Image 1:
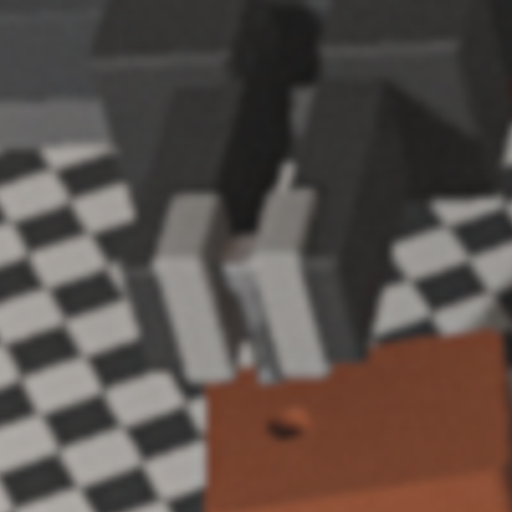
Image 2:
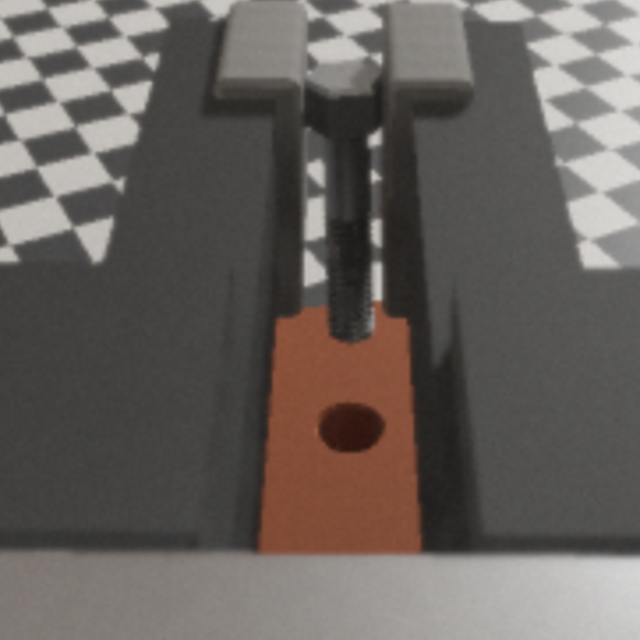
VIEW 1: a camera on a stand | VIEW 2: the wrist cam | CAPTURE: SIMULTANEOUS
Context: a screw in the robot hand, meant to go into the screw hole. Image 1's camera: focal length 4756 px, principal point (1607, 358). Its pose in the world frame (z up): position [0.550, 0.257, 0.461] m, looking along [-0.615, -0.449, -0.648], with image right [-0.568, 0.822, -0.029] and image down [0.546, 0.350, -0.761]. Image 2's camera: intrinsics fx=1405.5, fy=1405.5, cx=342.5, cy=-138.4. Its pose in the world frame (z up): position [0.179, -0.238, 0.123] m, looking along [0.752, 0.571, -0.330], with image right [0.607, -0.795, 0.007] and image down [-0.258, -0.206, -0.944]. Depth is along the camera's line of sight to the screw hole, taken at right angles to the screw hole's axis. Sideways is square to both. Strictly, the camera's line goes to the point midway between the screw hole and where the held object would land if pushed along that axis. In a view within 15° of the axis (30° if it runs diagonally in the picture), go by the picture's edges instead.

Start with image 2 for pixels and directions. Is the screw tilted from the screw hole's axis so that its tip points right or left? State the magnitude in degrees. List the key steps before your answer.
Tip at (351, 331)
20 mm back along its center line: (345, 111)
If it were straight, that would be at (353, 119)
The difference has a component of 8.4 px left
At about 12.6 px/mm, that's 8.4 / 12.6 = 0.7 mm
Its top leans asin(0.7 / 20) = 2° that way, so its tip points right
So: Right, 2 degrees

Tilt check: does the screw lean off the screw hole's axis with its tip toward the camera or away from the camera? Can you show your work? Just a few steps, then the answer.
Tip at (351, 331)
20 mm back along its center line: (345, 111)
If it were straight, that would be at (353, 119)
The difference has a component of 9.3 px away from the camera
At about 6.3 px/mm, that's 9.3 / 6.3 = 1.5 mm
Its top leans asin(1.5 / 20) = 4° that way, so its tip points toward the camera
So: Toward

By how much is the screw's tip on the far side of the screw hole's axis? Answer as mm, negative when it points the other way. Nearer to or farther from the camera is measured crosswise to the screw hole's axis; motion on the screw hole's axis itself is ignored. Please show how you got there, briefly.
Image 2: tip at (351, 331), screw hole at (349, 427)
Image 1: tip at (273, 375), screw hole at (288, 424)
Let g be the gap along the axis, d the offset away from image 2's camera, and s the offset to the right in image 2
s ≈ 0.0 mm
In image 2 it looks 7.4 mm out along the axis: 0.75 g + 0.66 d = 7.4
In image 1 it looks 7.0 mm out along the axis: 0.78 g - 0.59 d + 0.21 s = 7.0
Solving: g = 9.4 mm, d = 0.5 mm
So: 0.5

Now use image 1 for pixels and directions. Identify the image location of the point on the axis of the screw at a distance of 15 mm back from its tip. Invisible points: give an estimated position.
(251, 295)

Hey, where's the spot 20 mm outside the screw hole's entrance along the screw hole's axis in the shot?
(257, 312)

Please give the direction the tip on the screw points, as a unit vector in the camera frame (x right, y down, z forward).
[-0.01, 0.71, 0.70]

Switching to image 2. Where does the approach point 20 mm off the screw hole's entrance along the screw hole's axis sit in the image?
(352, 226)

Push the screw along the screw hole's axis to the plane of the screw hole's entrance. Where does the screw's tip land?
(350, 422)

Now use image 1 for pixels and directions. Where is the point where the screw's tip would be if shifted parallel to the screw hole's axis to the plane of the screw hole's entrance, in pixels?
(287, 427)

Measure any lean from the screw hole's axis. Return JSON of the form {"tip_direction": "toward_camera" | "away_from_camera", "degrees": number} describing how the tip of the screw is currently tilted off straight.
{"tip_direction": "away_from_camera", "degrees": 5}
